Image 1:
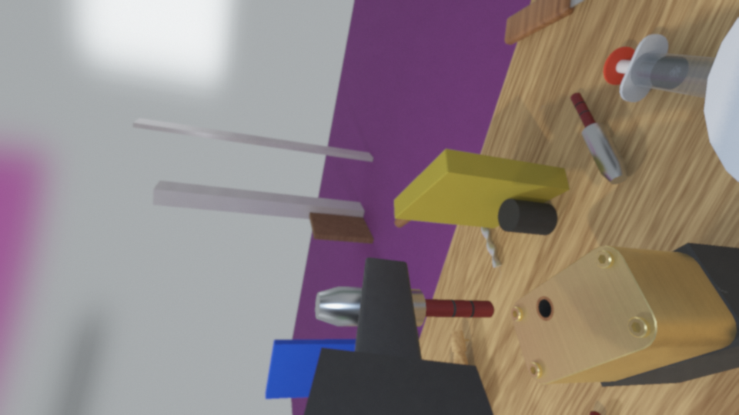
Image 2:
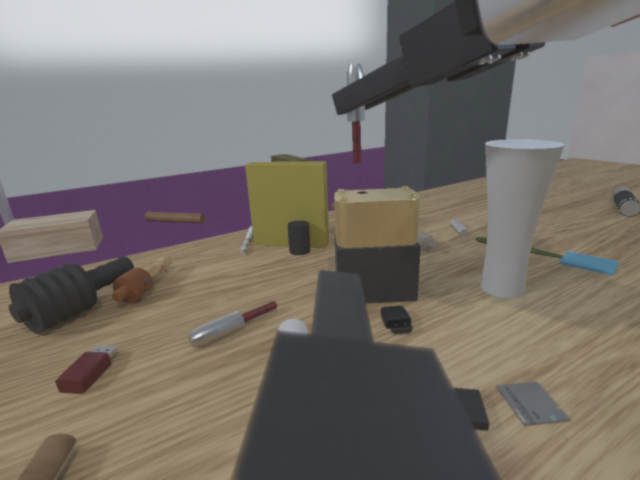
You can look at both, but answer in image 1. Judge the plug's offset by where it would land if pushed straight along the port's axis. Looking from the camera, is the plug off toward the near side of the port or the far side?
Far side
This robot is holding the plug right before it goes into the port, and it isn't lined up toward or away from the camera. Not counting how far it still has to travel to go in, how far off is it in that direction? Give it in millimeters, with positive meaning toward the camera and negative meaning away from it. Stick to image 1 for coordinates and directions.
-3 mm
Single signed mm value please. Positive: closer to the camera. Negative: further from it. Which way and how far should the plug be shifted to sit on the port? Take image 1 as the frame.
3
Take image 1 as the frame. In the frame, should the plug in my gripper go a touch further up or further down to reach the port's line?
up
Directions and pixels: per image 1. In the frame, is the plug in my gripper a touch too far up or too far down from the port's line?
down
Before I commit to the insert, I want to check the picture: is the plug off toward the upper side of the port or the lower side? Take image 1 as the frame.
It's off toward the lower side in the picture.
